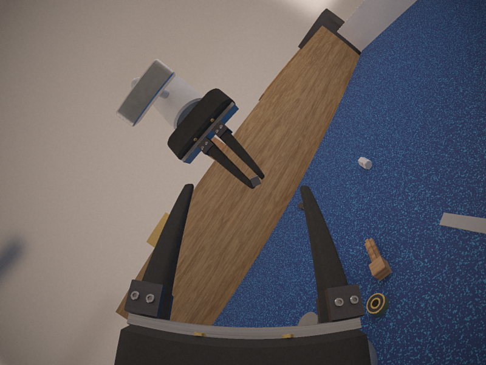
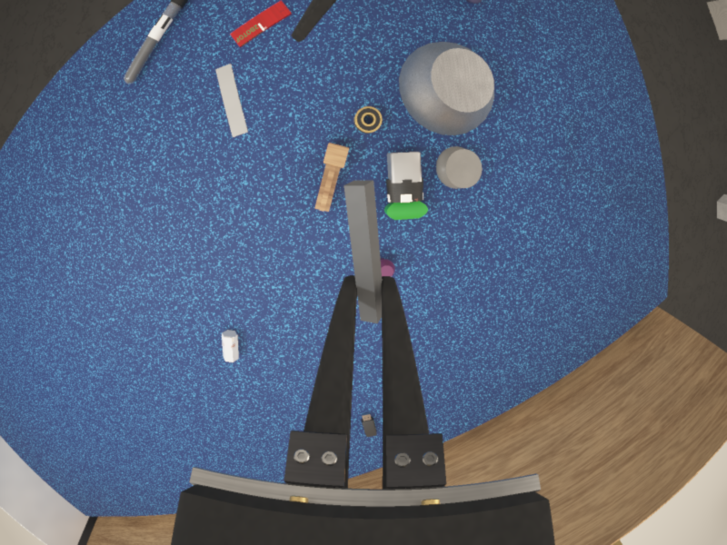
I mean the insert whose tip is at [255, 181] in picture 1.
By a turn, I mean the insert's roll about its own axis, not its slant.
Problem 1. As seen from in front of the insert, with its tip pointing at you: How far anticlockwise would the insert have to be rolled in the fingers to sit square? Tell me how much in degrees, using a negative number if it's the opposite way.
+23.5
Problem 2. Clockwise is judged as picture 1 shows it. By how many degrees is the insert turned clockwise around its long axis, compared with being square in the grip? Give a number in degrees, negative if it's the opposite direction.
+23.5
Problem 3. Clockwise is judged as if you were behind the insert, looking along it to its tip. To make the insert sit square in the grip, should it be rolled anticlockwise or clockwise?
clockwise
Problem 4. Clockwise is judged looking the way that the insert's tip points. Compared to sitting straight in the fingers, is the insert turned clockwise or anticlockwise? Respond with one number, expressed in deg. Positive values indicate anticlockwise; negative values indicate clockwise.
+23.5
